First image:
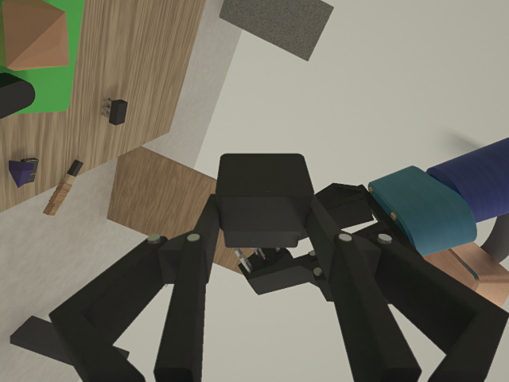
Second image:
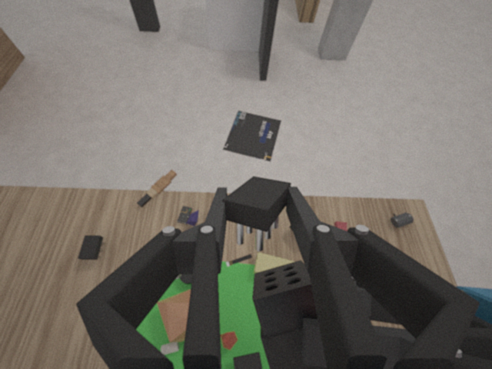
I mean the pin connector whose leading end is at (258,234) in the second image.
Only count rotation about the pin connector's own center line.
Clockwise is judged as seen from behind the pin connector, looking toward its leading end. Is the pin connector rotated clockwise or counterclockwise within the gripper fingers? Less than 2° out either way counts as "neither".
Clockwise
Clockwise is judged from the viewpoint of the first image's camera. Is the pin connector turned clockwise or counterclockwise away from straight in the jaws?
Counterclockwise
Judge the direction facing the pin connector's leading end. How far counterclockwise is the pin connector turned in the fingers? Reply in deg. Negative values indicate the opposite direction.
27.9
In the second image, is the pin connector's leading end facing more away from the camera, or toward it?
Away
